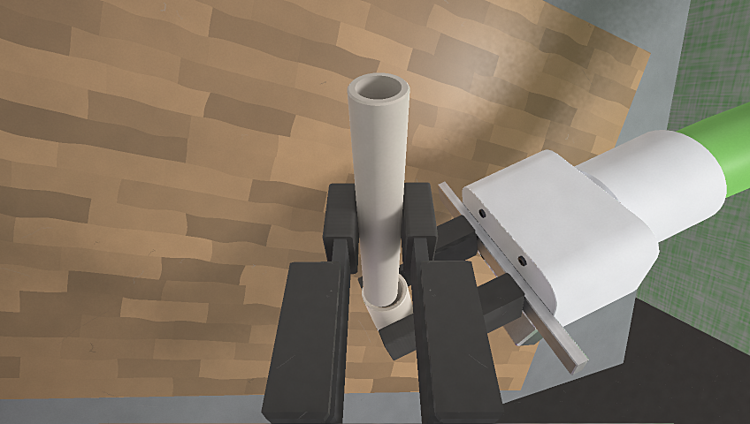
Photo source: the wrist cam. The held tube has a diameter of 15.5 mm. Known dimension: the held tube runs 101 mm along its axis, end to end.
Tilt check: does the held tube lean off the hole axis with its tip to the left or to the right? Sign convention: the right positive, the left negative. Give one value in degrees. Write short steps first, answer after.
Tip at (380, 291)
50 mm back along its center line: (379, 220)
If it were straight, that would be at (354, 223)
The difference has a component of 24.3 px to the right
At about 2.83 px/mm, that's 24.3 / 2.83 = 8.6 mm
Its tail end leans asin(8.6 / 50) = 10° that way, so its tip points to the left
Answer: -10
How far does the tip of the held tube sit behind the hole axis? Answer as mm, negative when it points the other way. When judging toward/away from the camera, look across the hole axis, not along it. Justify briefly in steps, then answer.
Tip at (380, 291), hole at (384, 289)
Gap along the axis ≈ 10.5 mm
Pushed straight in, it lands at (384, 301)
Its miss has a component of 11.0 px toward the viewer
Scale that way ≈ 1.85 px/mm
Offset = 11.0 / 1.85 = 5.9 mm
Answer: -5.9
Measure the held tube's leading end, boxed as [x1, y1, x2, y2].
[363, 276, 397, 306]
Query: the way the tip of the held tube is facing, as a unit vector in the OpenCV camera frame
[0.02, 0.67, 0.74]
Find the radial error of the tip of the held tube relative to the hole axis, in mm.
6.2 mm
